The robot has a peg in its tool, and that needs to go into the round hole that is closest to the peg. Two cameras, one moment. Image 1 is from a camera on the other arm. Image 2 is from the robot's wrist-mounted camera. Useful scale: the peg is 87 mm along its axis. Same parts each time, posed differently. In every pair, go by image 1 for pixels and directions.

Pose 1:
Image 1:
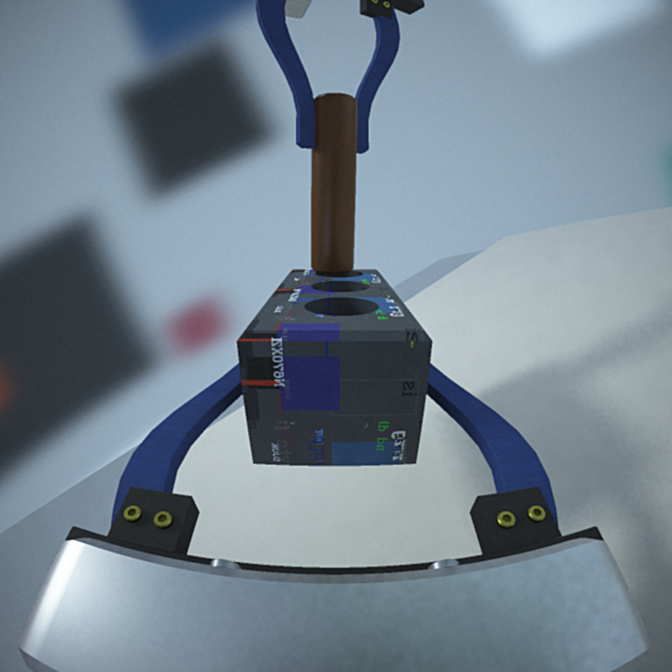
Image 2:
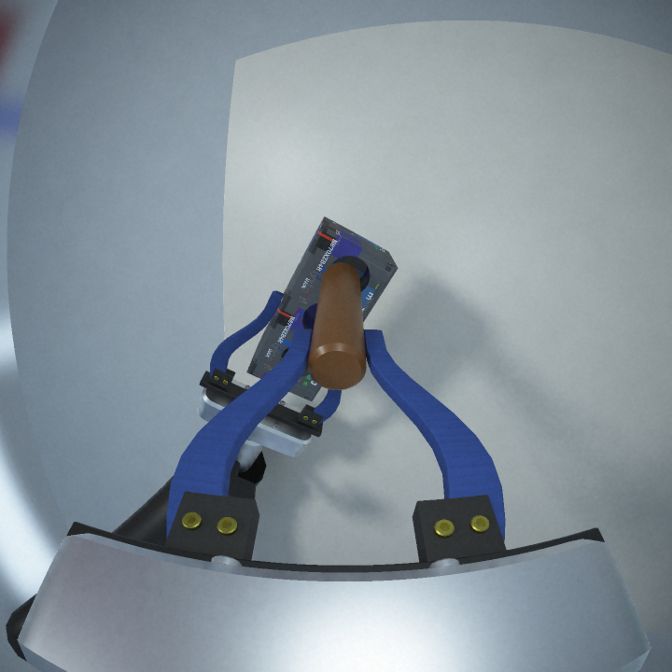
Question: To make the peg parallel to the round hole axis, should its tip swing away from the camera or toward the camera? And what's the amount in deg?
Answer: toward, 4°
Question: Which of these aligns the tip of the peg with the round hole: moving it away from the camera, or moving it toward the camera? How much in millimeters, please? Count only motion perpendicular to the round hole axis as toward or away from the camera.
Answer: away, 3.1 mm
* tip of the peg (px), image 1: (332, 270)

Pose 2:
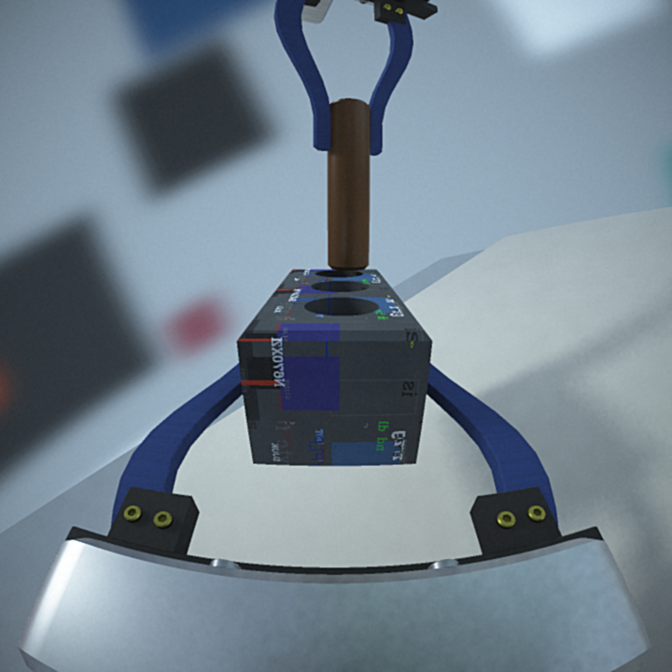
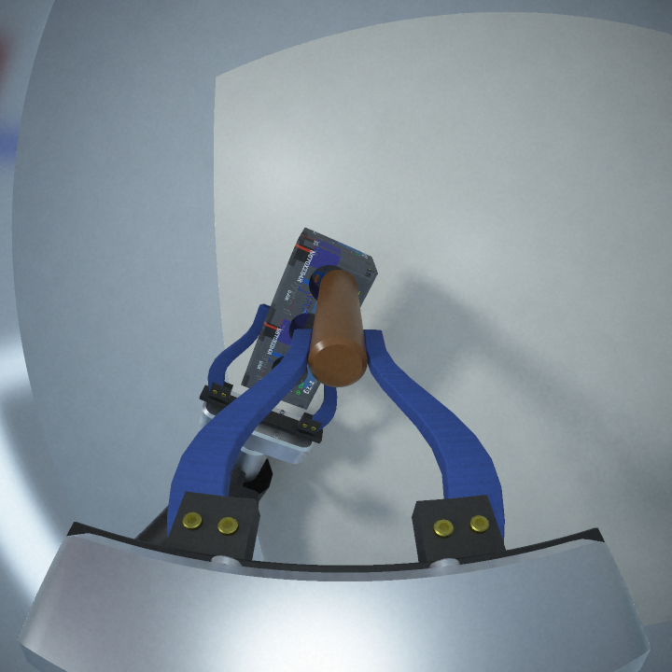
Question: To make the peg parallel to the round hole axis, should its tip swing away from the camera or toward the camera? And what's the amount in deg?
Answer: 0°
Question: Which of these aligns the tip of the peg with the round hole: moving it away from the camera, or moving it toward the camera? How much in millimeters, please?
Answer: toward, 2.4 mm
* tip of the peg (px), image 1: (348, 268)

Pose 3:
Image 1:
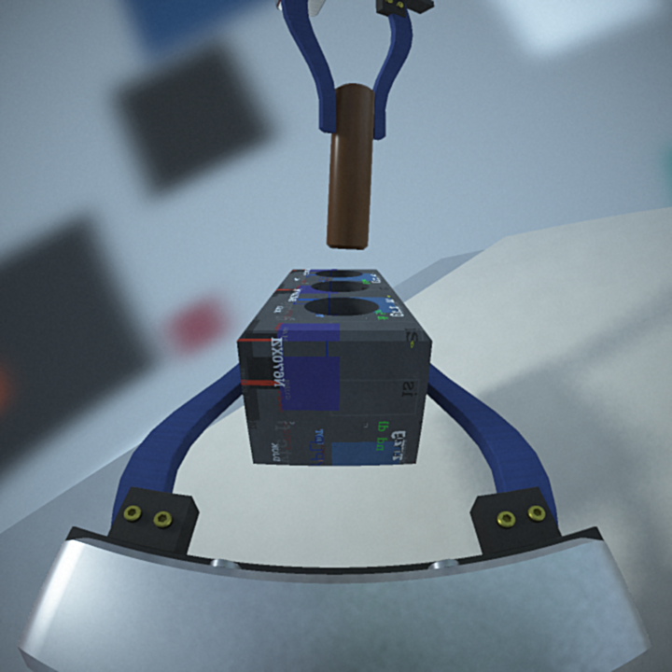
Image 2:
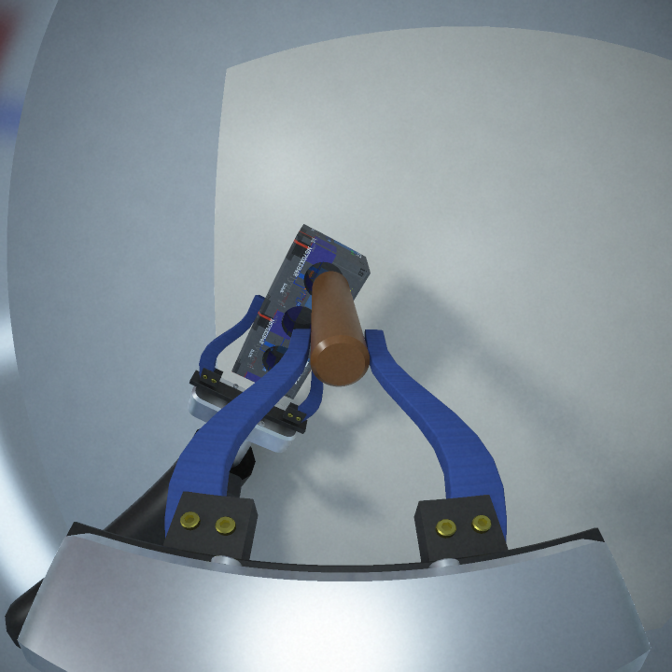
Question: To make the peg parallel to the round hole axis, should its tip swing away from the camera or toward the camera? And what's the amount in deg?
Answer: away, 3°
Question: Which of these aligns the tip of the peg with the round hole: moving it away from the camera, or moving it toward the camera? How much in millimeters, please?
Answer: toward, 2.2 mm
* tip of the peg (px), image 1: (346, 248)
